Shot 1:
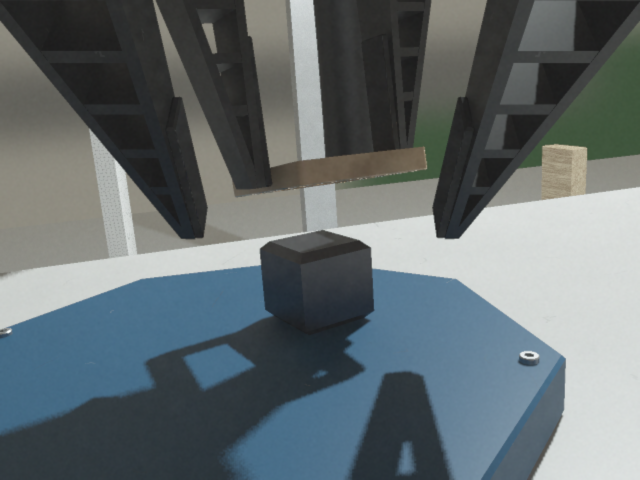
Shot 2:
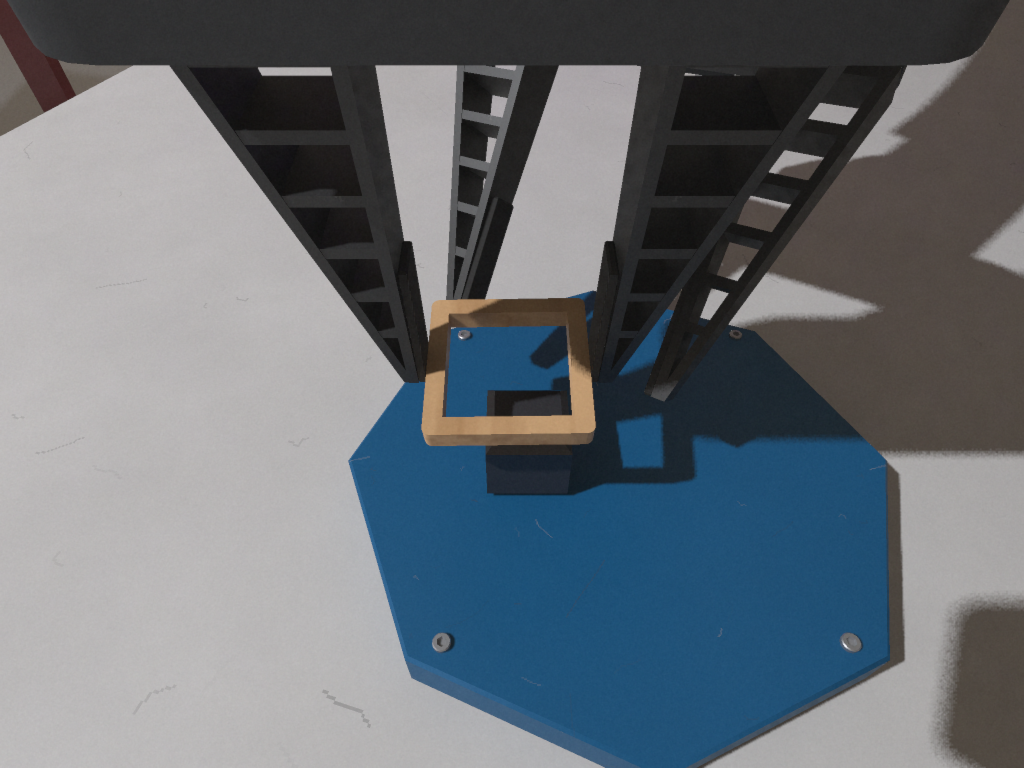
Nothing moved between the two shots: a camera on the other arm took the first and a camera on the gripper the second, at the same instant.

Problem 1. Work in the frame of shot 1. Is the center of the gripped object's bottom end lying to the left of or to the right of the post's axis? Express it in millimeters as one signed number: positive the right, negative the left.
4.5
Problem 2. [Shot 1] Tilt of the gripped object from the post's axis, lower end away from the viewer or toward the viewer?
Toward
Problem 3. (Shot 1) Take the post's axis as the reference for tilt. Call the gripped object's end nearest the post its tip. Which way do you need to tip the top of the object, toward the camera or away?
toward
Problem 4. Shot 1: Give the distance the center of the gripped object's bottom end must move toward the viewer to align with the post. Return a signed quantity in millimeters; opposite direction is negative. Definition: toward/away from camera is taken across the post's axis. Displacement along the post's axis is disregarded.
1.9
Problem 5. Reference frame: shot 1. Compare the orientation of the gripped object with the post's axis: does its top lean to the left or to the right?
Left
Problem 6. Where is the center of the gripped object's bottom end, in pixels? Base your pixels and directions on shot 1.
[327, 183]
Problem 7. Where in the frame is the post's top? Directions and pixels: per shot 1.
[313, 240]
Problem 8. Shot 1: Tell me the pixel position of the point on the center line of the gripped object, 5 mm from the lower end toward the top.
[324, 164]
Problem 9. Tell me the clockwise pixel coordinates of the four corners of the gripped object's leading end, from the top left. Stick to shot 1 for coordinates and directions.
[232, 198], [301, 186], [430, 168], [345, 182]
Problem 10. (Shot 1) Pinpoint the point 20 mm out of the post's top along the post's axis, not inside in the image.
[307, 162]
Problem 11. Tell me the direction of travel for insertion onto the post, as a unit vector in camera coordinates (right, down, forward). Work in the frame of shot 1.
[0.07, 0.97, 0.24]
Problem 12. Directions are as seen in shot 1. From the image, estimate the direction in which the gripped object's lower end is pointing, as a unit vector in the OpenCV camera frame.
[0.14, 0.99, 0.08]
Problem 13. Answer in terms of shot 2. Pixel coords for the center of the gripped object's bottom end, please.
[508, 374]
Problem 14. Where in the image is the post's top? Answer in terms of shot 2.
[528, 415]
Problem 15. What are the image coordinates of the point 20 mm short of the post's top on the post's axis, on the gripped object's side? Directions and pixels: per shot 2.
[530, 358]
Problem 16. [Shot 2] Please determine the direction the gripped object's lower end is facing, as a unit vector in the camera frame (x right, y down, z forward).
[0.02, 0.53, 0.84]
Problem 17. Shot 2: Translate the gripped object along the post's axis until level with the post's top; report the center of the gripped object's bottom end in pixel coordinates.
[508, 413]
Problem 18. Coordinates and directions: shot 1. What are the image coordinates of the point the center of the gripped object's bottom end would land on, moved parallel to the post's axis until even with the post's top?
[330, 237]
